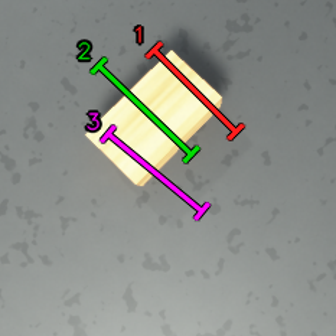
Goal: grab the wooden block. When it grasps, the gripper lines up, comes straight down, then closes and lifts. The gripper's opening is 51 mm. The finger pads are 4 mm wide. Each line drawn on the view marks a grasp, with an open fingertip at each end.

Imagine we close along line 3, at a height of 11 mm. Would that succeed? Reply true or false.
false
